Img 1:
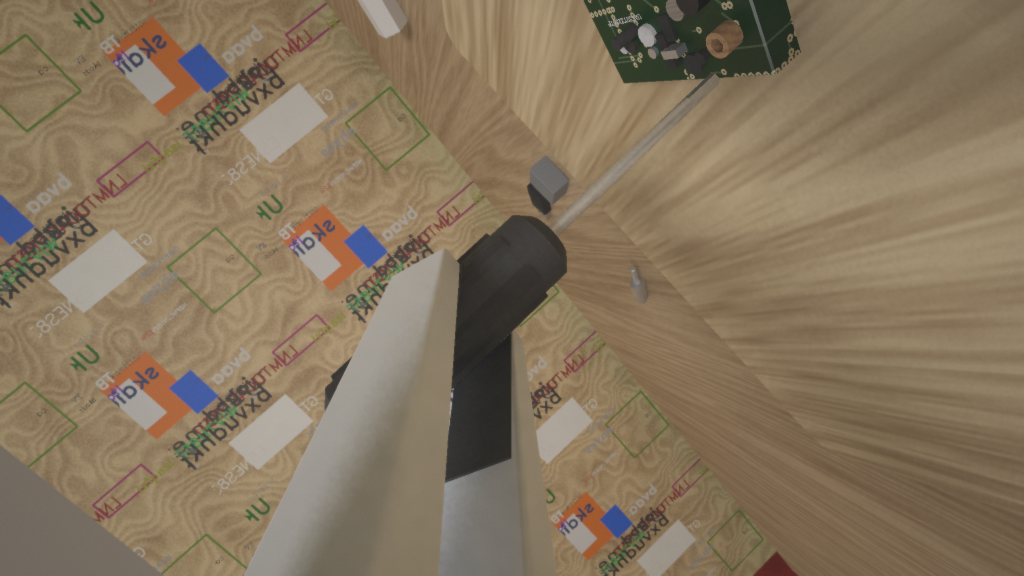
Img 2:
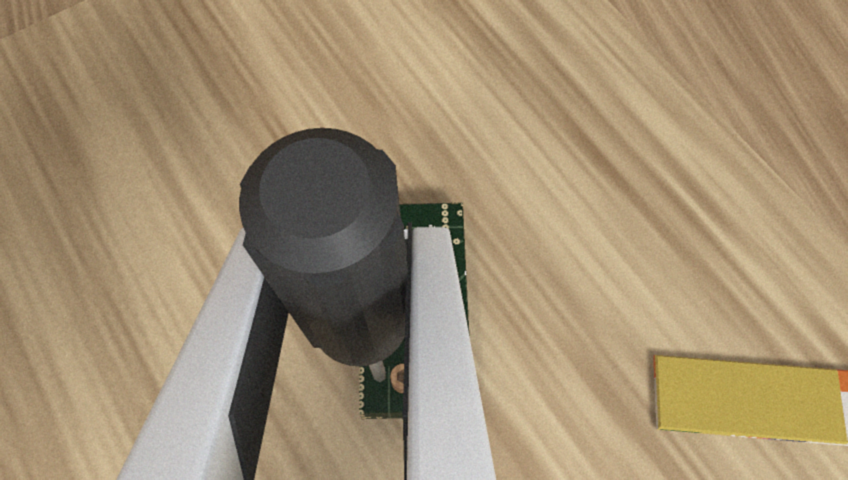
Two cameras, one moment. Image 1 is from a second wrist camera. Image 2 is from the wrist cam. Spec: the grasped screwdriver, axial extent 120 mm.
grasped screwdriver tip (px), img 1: (714, 78)
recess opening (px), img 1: (716, 45)
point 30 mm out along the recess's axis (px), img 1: (629, 122)
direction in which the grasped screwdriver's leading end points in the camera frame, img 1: [0.72, -0.68, 0.15]
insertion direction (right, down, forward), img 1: [0.74, -0.66, 0.10]
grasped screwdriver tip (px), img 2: (380, 375)
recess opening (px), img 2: (403, 376)
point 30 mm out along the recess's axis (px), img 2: (399, 346)
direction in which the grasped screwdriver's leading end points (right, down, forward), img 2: [0.01, 0.36, 0.93]
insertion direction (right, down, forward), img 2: [0.00, 0.41, 0.91]
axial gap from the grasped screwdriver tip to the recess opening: 4.4 mm
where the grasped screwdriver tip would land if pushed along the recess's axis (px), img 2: (380, 379)
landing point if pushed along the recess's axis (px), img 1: (727, 67)
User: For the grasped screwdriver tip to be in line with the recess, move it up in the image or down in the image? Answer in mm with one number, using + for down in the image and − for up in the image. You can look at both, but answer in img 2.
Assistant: -0.9
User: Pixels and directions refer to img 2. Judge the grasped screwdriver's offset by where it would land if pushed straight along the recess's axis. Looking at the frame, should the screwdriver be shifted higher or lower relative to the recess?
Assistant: Higher
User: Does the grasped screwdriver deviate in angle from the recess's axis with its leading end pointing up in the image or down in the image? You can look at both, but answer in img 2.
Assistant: up
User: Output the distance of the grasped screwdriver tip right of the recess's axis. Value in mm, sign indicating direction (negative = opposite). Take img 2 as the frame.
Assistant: -6.0
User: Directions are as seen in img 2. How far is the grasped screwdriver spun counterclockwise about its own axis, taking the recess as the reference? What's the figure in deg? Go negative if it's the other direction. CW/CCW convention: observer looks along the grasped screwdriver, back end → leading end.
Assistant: -1.2
